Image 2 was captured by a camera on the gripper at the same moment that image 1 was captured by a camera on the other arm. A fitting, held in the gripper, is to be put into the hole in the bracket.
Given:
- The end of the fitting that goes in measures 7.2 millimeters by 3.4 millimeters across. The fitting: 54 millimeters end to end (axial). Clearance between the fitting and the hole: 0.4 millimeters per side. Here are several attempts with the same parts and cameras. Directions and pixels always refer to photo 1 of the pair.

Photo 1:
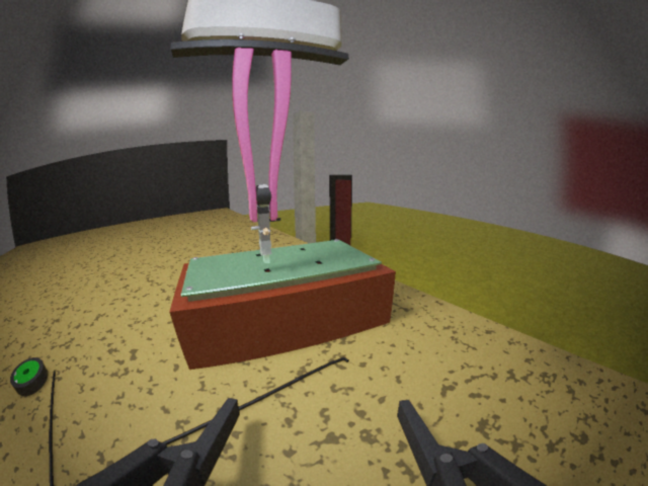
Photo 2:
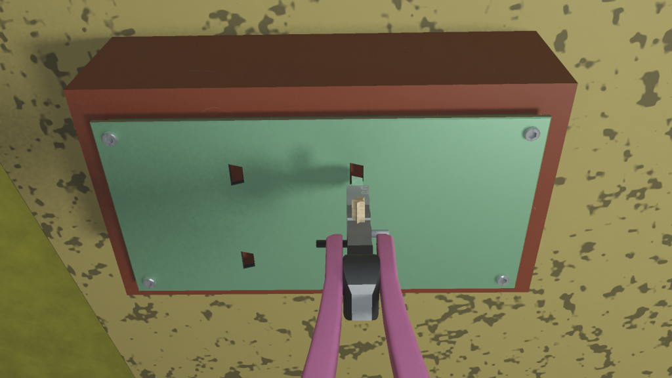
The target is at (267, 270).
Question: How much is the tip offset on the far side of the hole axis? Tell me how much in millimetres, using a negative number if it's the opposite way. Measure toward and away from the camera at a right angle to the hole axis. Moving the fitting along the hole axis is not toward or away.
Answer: 0
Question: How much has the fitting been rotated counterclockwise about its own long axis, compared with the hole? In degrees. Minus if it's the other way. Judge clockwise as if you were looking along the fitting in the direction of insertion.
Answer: 0.0
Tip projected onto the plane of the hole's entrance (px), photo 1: (267, 270)

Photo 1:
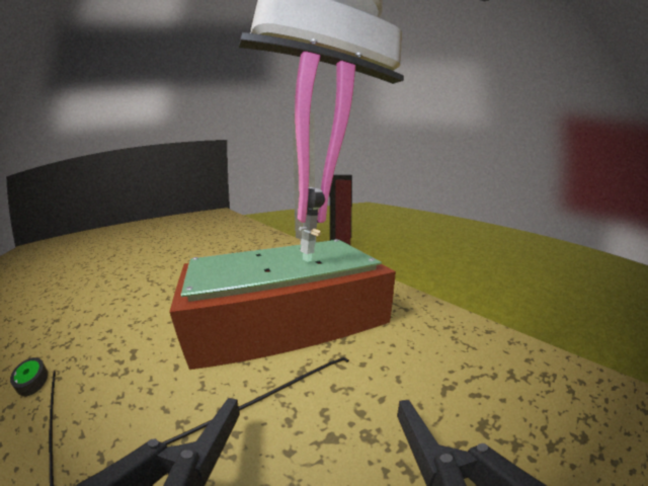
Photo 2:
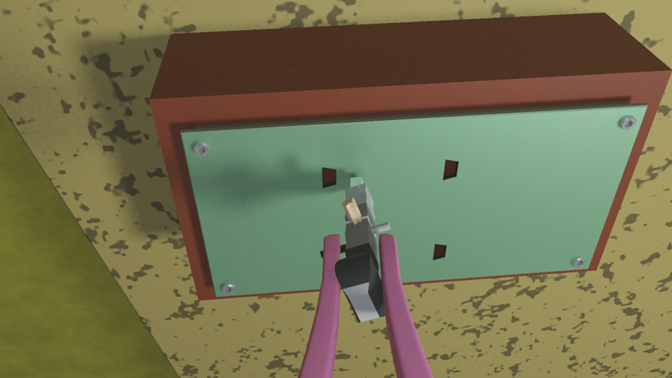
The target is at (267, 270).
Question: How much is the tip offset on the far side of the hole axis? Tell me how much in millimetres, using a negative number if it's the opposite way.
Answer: +9
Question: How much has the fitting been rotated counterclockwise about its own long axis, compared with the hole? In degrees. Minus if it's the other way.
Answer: +19.4
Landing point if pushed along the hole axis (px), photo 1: (306, 263)

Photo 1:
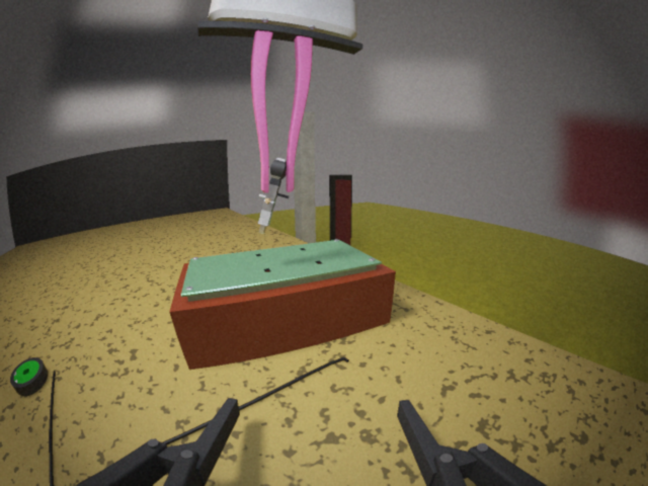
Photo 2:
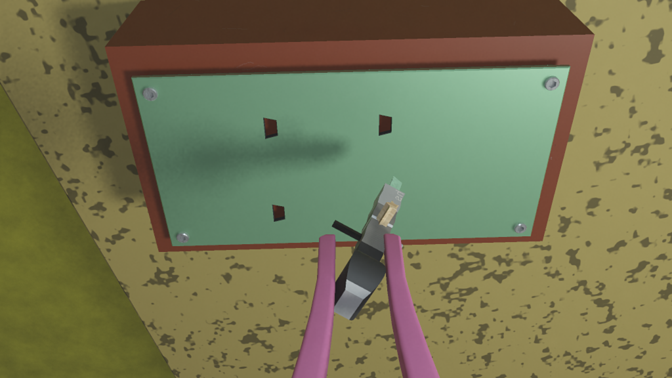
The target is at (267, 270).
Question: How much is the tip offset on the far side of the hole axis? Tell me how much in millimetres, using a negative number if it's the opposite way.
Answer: +7
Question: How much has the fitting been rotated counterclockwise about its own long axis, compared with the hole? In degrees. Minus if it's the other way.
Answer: -23.6
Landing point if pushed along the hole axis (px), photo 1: (264, 266)

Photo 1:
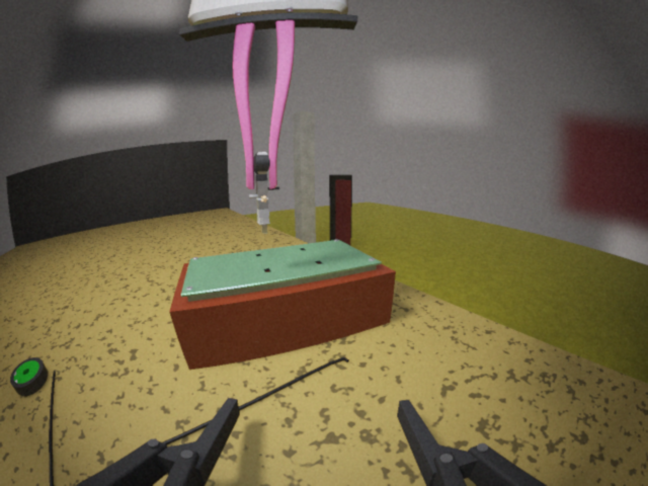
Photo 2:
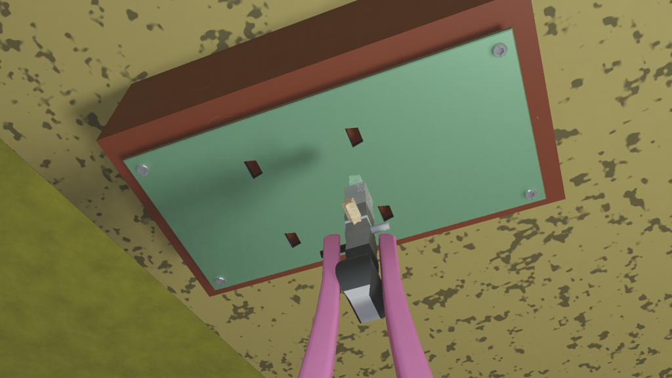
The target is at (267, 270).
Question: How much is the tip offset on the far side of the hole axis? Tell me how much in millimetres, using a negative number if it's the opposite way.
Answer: 0
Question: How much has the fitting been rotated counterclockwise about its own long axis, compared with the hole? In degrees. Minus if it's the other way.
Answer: 0.0
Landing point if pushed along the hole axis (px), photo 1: (267, 270)
